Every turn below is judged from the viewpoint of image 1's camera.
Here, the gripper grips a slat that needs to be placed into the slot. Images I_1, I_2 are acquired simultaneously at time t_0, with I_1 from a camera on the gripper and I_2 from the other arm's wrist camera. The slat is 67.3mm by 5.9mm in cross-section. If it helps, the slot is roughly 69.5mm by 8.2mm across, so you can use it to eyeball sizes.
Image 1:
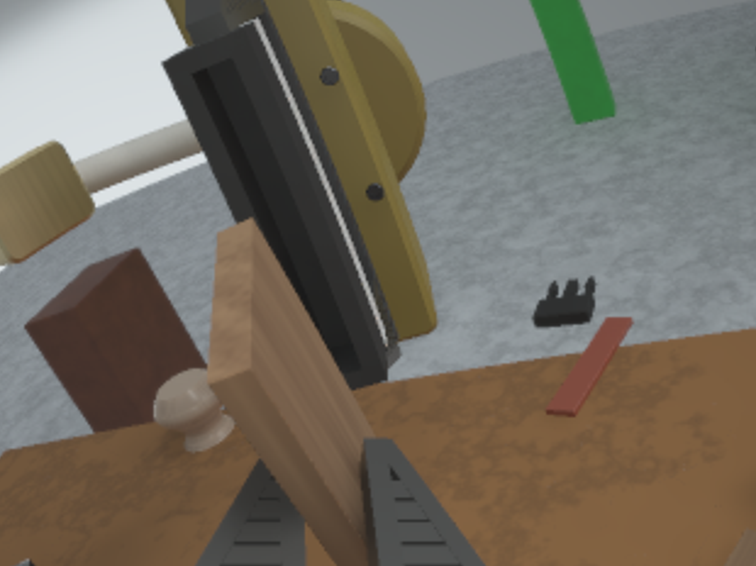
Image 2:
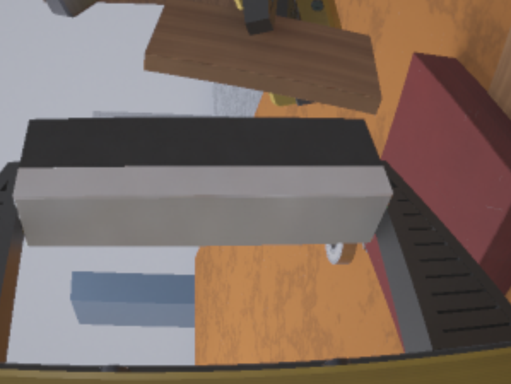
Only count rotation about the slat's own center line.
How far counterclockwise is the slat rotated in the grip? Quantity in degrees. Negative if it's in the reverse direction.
26.5
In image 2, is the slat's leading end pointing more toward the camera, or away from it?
Toward
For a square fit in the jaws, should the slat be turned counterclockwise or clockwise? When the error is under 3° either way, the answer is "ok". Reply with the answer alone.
Clockwise
